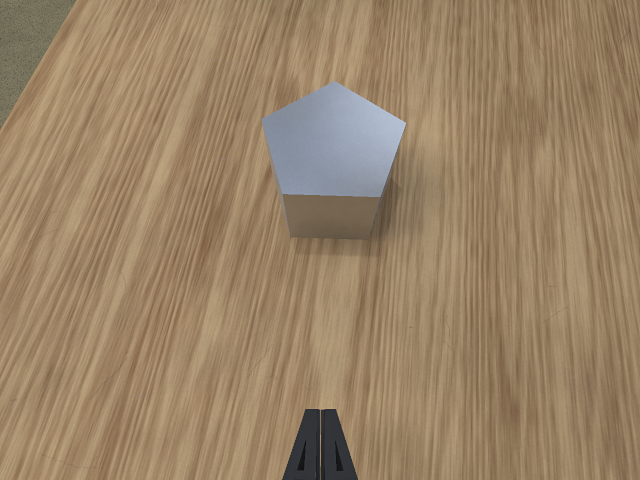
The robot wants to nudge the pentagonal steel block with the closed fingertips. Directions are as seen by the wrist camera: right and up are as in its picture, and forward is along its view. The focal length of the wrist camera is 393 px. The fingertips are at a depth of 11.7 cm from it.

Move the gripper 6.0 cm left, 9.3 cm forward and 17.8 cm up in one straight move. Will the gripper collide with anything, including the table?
No.
